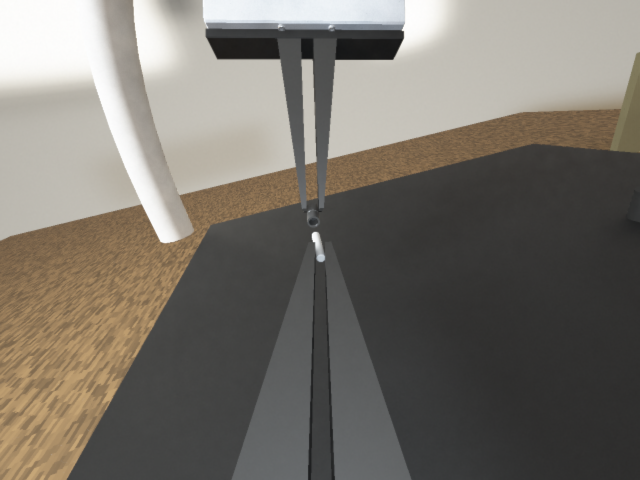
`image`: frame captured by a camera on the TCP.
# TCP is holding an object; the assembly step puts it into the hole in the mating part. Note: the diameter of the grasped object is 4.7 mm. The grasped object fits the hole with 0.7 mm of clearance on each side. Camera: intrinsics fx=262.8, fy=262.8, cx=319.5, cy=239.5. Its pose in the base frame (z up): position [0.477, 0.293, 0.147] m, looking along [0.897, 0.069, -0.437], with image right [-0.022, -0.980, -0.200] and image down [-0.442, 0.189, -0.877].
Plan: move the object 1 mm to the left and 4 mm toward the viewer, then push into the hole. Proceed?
Not yet. That move goes the wrong way. Tilt the object's back end 3.6° to the left and 4.3° away from the viewer, pivoting on its tip. Move the object 1 mm to the left and 4 mm away from the viewer. Then push it straight in.

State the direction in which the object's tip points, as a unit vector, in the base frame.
[0.99, 0.09, 0.06]

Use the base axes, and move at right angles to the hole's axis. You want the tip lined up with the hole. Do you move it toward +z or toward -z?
-z

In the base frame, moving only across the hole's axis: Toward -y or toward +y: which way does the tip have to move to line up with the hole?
+y

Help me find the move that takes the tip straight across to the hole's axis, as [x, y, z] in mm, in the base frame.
[0.5, 1.1, -4.3]

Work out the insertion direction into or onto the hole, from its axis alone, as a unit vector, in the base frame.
[0.99, 0.02, 0.12]
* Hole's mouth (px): (313, 222)
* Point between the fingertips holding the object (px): (320, 249)
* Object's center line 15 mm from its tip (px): (318, 247)
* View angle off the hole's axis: 29.1°
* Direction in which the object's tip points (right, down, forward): [-0.12, -0.47, 0.87]
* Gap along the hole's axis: 24 mm
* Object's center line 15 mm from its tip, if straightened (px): (317, 249)
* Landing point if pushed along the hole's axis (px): (313, 216)
